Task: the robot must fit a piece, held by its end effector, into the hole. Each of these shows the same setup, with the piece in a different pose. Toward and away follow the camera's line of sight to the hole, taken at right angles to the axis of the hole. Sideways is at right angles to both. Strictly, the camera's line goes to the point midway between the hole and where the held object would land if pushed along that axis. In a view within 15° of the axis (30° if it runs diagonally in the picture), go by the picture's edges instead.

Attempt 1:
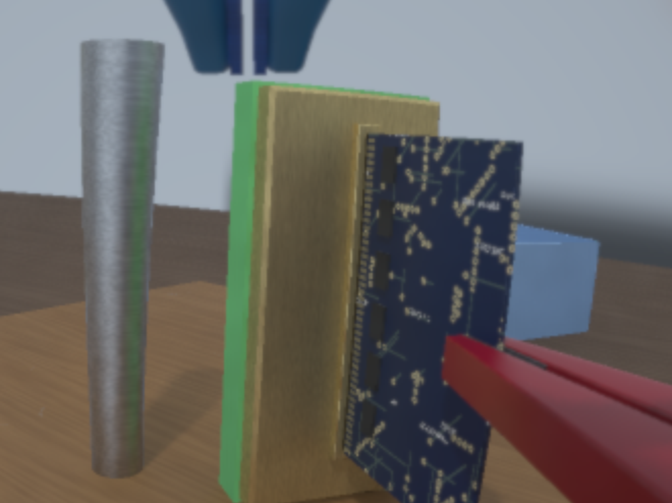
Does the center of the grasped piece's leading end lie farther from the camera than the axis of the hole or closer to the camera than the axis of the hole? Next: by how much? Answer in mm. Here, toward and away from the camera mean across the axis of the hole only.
farther, 0.1 mm
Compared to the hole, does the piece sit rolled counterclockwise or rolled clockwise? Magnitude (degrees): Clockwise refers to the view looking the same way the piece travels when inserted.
0°
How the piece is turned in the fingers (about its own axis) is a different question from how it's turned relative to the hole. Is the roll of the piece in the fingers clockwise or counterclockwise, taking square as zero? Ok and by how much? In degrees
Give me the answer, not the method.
0°
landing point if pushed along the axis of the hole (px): (358, 299)

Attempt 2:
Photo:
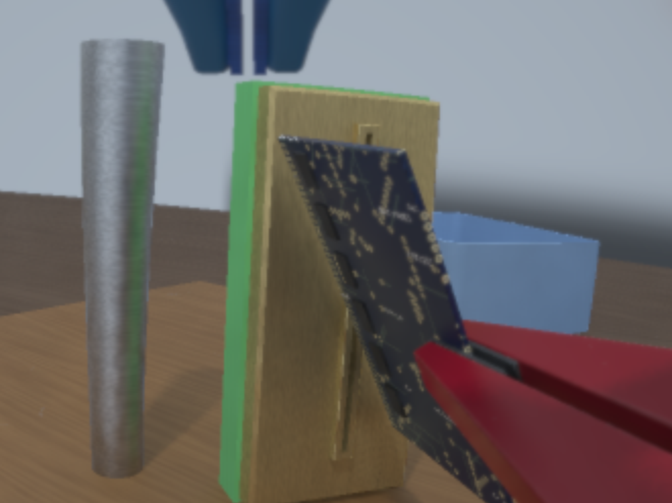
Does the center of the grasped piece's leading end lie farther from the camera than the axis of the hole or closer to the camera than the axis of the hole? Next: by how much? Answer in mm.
closer, 6.9 mm
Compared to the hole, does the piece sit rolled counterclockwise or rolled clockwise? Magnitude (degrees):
counterclockwise, 27°
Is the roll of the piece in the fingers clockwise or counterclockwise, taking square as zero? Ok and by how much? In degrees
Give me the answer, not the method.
clockwise, 1°
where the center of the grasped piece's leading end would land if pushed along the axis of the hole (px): (339, 290)

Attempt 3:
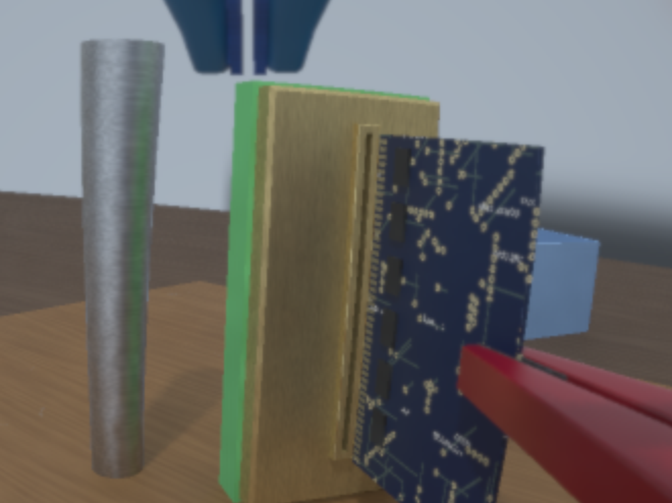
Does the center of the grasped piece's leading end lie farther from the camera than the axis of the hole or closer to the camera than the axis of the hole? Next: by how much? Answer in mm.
0.0 mm
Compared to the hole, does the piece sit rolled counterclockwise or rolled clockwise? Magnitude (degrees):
0°
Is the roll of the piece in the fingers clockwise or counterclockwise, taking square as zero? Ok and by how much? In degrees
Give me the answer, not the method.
0°
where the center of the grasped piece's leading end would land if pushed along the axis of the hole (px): (357, 300)

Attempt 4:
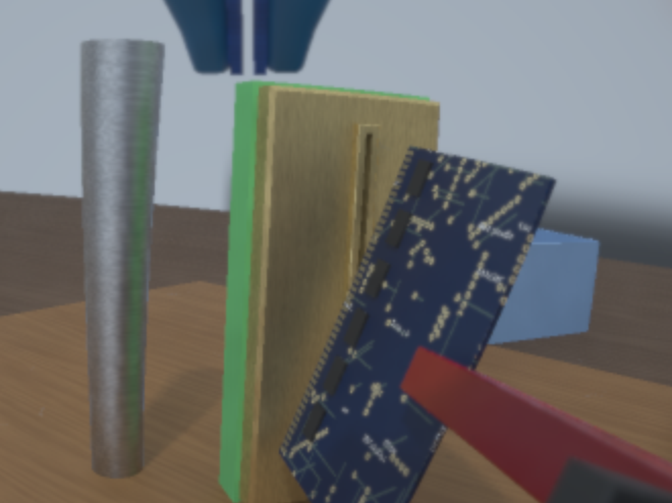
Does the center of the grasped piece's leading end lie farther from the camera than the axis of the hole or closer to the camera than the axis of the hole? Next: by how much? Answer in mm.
closer, 5.5 mm
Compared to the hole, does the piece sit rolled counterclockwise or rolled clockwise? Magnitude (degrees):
clockwise, 19°
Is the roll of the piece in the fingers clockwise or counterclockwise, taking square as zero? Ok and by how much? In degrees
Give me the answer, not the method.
counterclockwise, 3°
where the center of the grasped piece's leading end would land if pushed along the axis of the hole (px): (339, 301)

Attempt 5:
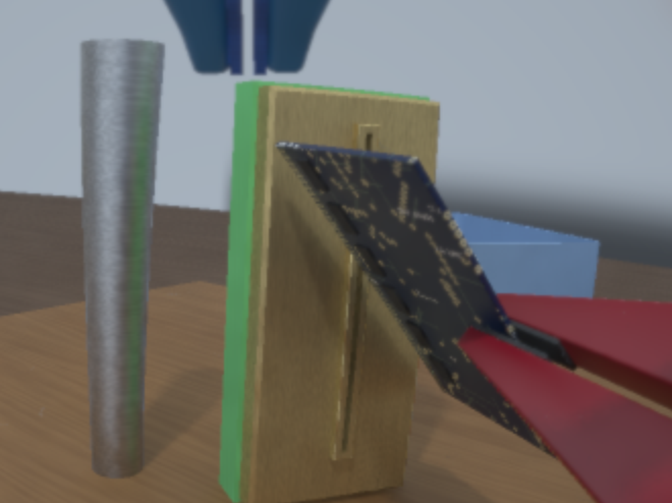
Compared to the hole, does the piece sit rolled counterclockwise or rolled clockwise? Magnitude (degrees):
counterclockwise, 40°
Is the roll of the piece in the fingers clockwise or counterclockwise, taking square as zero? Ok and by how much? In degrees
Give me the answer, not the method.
clockwise, 7°
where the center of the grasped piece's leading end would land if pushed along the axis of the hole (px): (363, 275)

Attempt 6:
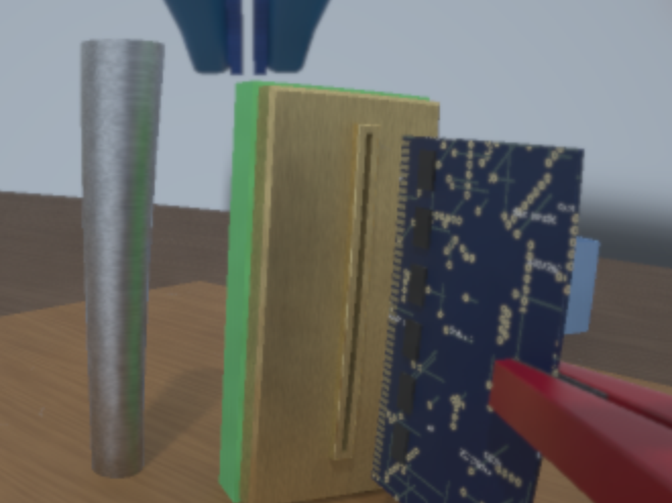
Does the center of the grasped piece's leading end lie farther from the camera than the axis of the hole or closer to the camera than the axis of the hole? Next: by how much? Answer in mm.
0.0 mm
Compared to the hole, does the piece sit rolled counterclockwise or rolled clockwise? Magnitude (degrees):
0°
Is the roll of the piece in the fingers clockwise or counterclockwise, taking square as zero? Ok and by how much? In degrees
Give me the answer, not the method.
0°
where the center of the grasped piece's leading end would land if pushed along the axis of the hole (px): (358, 300)

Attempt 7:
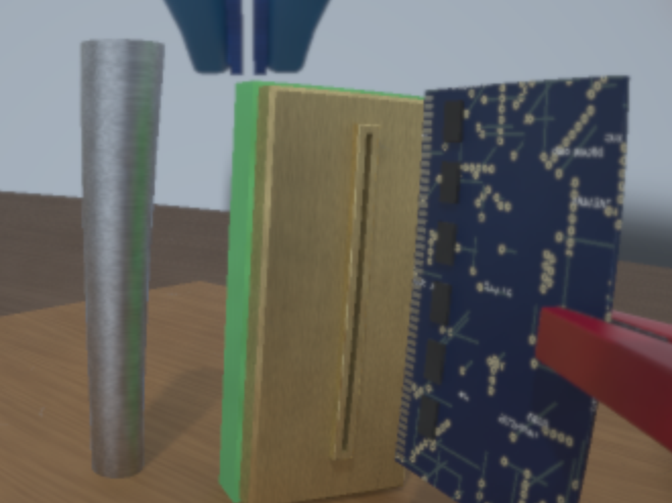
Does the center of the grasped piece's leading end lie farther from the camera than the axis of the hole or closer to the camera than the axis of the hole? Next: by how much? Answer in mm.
closer, 4.6 mm
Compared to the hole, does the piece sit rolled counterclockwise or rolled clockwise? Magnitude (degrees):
clockwise, 1°
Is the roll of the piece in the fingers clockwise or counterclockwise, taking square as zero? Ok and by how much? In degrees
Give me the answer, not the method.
clockwise, 1°
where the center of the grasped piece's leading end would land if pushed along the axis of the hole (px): (359, 260)

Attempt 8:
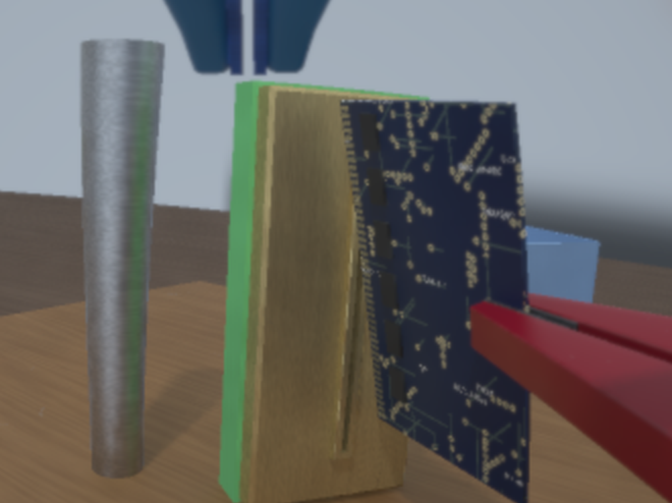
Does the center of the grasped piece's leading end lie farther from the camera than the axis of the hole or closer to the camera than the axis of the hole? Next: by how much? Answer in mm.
closer, 3.8 mm
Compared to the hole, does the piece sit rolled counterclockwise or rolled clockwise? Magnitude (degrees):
counterclockwise, 14°
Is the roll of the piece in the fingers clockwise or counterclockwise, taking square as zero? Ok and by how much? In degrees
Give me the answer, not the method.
0°
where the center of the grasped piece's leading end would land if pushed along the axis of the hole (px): (359, 267)
